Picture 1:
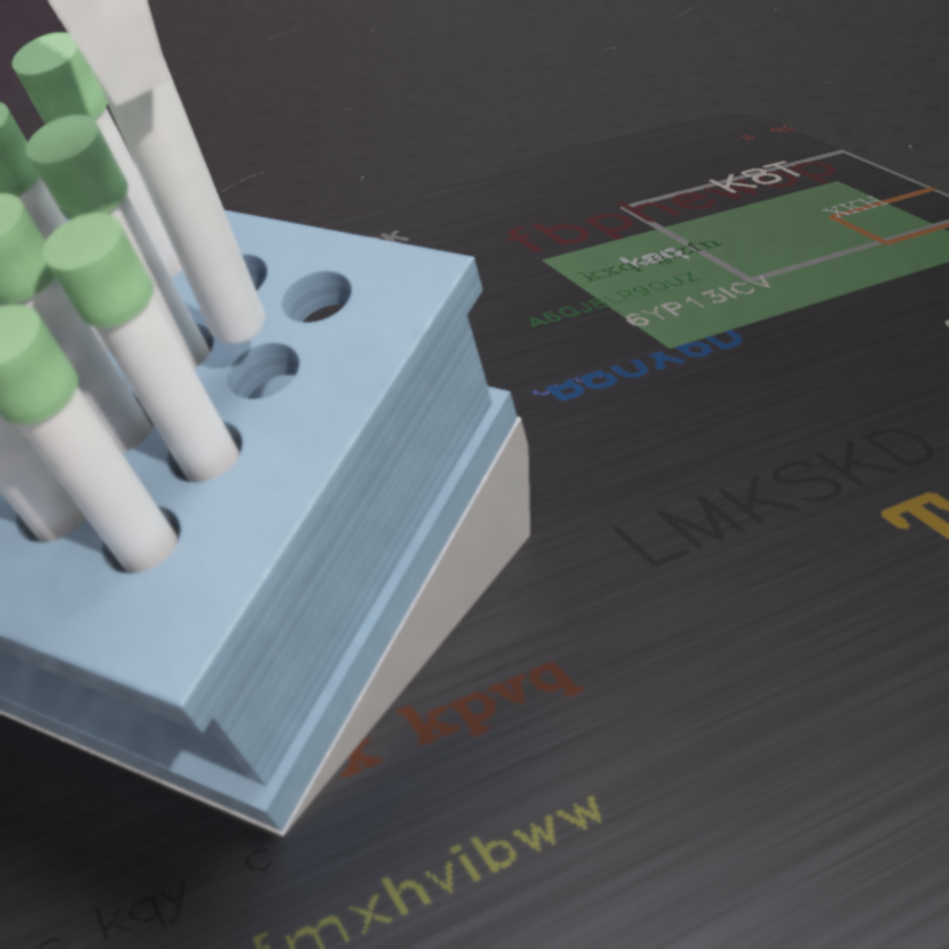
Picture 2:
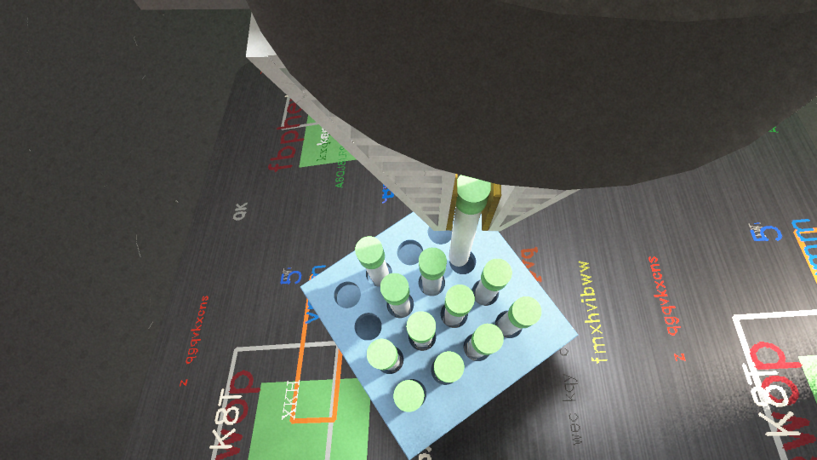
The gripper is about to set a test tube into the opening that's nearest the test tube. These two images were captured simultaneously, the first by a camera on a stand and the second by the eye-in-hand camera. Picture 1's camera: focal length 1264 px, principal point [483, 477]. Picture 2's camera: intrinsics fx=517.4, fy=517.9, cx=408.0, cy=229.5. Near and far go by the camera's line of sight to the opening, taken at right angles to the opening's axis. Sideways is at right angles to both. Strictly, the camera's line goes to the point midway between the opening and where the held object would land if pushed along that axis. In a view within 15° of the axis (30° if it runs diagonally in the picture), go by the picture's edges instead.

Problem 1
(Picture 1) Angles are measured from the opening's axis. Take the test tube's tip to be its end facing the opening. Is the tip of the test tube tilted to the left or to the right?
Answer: The tip is tilted to the left.
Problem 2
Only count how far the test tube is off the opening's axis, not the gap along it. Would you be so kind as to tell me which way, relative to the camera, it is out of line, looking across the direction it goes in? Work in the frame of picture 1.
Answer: Away from the camera
